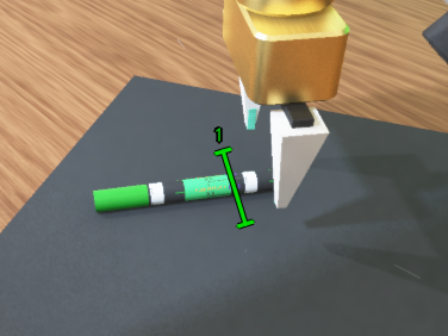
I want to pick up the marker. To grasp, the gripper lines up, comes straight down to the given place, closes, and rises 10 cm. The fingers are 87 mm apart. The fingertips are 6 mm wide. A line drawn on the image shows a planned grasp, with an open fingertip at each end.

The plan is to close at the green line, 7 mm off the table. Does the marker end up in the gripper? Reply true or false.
true
